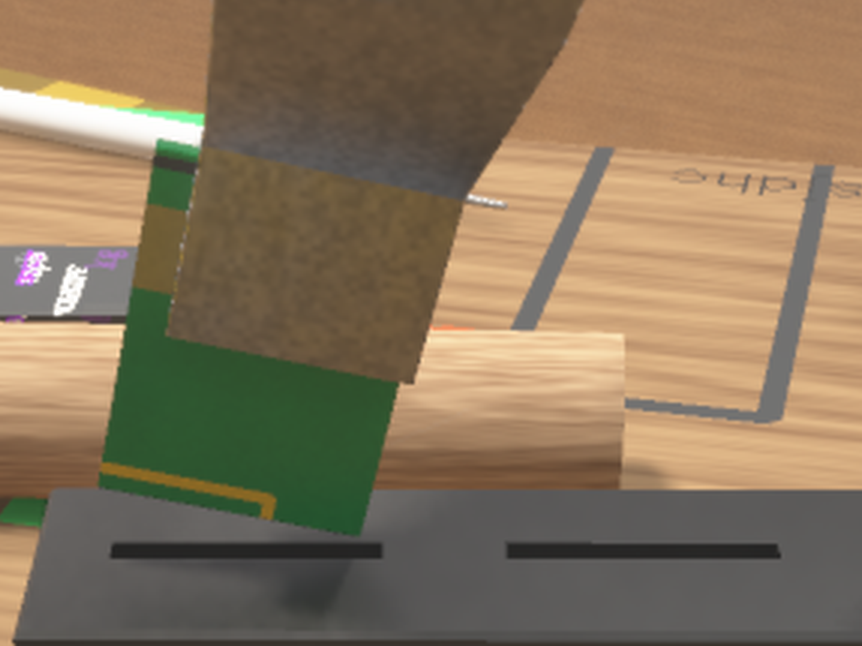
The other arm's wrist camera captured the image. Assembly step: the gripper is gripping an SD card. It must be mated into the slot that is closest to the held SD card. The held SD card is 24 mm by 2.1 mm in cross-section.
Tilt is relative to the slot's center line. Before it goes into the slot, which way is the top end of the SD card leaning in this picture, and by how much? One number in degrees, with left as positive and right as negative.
-12.7°
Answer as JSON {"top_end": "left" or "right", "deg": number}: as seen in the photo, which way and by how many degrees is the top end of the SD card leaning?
{"top_end": "right", "deg": 12.7}
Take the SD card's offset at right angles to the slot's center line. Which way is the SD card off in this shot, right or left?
It's off to the left.
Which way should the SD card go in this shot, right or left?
It should go right.
